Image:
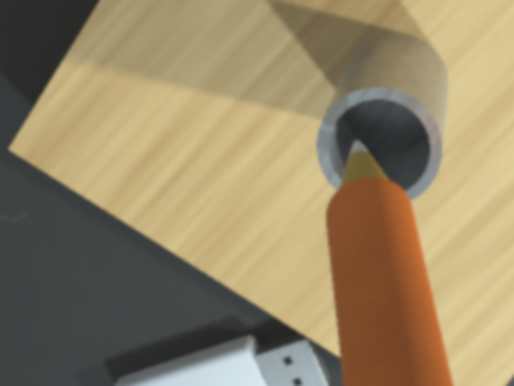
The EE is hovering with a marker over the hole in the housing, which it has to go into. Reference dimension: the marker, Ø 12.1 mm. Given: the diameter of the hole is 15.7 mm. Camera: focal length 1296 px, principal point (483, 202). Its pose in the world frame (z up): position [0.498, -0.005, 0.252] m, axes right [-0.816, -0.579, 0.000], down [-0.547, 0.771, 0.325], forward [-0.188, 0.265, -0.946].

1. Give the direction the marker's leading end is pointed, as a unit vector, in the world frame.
[0.23, -0.05, -0.97]
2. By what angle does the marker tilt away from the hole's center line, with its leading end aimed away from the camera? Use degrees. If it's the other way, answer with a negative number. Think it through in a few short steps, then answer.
Leading end at (357, 144)
50 mm back along its center line: (388, 328)
If it were straight, that would be at (317, 266)
The difference has a component of 45.5 px away from the camera
At about 7.81 px/mm, that's 45.5 / 7.81 = 5.8 mm
Its rear end leans asin(5.8 / 50) = 7° that way, so its leading end points toward the camera
Final answer: -7
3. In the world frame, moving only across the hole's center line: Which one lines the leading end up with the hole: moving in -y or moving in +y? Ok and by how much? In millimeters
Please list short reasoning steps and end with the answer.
Move right ≈ 3.4 mm, along [-0.95, -0.31, 0.00]
Move away from the camera ≈ -0.3 mm, along [-0.31, 0.95, 0.00]
y: 3.4 × -0.31 + -0.3 × 0.95 = -1.3 mm
Final answer: 1.3 mm -y
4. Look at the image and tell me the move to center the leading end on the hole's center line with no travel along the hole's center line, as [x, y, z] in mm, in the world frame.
[-3.2, -1.3, 0.0]
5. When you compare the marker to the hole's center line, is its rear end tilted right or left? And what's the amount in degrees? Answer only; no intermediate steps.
12° right
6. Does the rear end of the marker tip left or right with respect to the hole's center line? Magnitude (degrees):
12° right
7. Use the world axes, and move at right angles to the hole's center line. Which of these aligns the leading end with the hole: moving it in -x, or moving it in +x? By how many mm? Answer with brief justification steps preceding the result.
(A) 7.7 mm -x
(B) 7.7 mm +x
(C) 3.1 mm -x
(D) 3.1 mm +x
Move right ≈ 3.4 mm, along [-0.95, -0.31, 0.00]
Move away from the camera ≈ -0.3 mm, along [-0.31, 0.95, 0.00]
x: 3.4 × -0.95 + -0.3 × -0.31 = -3.1 mm
Final answer: C
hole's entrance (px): (379, 148)
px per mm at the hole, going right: 6.6
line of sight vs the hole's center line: 17°
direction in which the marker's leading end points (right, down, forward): [-0.16, -0.48, 0.86]
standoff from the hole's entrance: 0.3 mm
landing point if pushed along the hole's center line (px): (357, 143)
